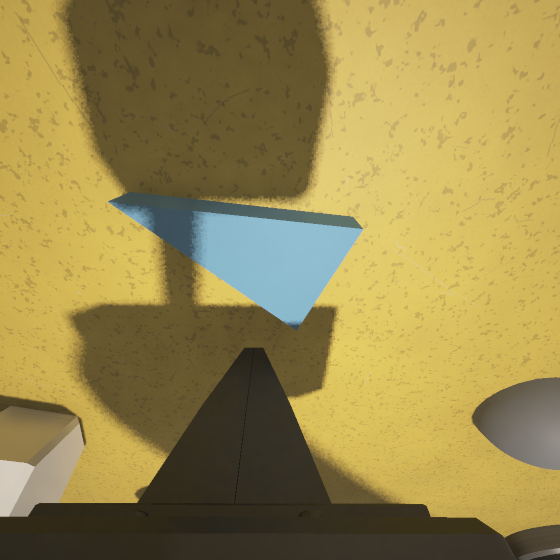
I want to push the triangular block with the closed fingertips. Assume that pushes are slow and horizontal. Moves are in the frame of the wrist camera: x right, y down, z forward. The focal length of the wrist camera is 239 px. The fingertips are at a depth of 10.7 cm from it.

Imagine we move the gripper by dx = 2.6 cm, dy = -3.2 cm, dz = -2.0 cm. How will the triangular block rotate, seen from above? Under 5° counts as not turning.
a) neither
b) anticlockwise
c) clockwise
b
